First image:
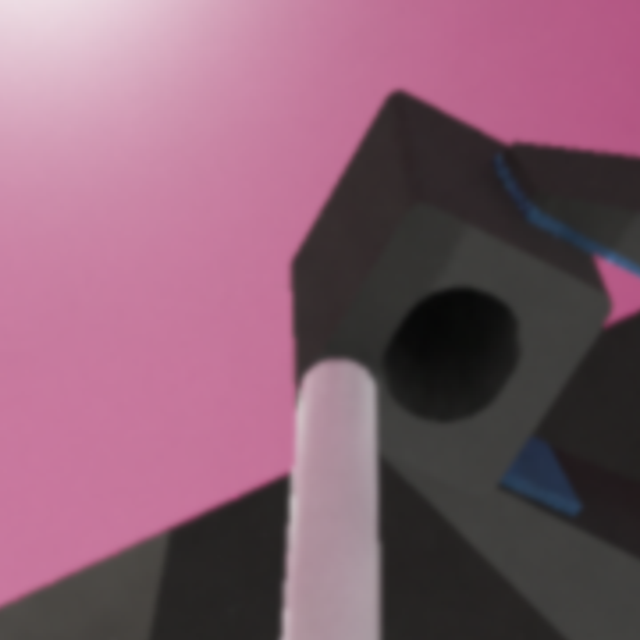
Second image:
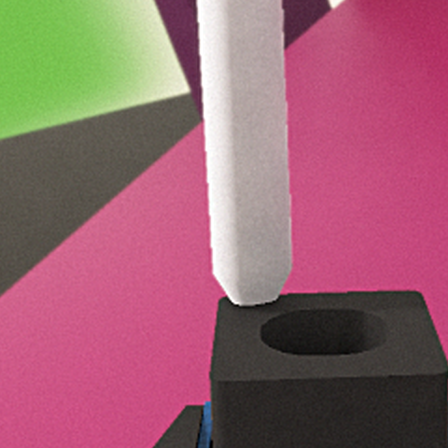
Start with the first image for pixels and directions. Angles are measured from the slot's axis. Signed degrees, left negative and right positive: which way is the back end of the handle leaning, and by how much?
-2.6°

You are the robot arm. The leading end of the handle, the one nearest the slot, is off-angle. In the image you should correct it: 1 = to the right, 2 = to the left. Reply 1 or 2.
2

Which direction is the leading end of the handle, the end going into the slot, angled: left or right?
right

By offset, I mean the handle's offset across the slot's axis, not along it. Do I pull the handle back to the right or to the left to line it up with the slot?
right

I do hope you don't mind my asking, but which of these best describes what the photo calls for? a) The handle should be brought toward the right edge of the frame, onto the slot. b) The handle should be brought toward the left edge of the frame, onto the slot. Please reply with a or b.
a

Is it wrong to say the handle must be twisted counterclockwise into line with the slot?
Yes

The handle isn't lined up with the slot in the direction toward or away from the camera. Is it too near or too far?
Too far
